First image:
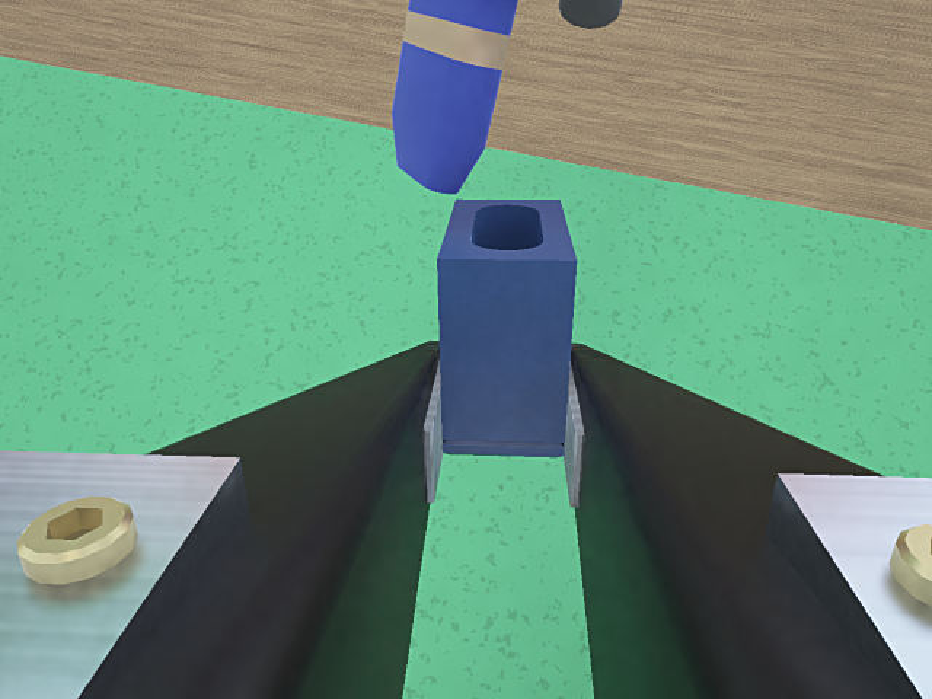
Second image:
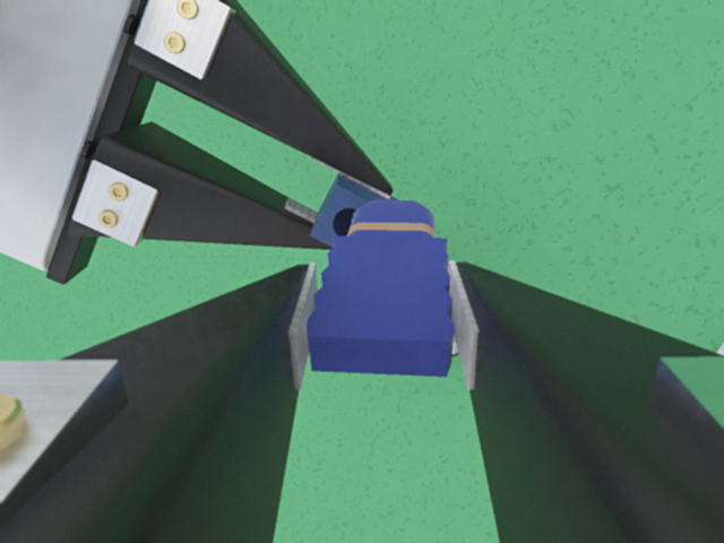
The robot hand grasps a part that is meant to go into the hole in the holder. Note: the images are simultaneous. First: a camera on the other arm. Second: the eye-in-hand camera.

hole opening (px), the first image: [507, 225]
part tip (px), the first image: [426, 178]
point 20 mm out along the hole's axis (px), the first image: [510, 54]
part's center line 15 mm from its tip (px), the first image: [450, 51]
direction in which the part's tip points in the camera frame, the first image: [-0.21, 0.87, 0.44]
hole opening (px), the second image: [370, 235]
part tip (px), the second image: [394, 208]
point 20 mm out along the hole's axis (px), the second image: [372, 260]
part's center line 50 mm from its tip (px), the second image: [380, 335]
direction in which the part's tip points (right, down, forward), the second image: [0.10, -0.53, 0.84]
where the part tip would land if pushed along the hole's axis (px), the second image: [393, 203]
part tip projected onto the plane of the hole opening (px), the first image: [427, 222]

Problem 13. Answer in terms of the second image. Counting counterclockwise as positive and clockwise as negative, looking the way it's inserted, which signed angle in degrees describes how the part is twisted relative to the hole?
30°

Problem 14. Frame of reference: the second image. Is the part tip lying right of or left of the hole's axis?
right

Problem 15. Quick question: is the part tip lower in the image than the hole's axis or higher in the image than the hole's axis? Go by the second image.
higher

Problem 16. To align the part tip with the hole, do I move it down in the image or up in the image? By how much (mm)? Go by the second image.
down, 9 mm

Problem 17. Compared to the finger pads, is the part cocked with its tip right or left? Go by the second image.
right

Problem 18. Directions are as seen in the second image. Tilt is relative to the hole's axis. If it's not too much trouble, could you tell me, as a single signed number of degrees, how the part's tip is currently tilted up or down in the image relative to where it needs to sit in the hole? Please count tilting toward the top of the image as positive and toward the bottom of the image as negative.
+11°

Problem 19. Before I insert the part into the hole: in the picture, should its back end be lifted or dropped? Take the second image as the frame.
Lifted
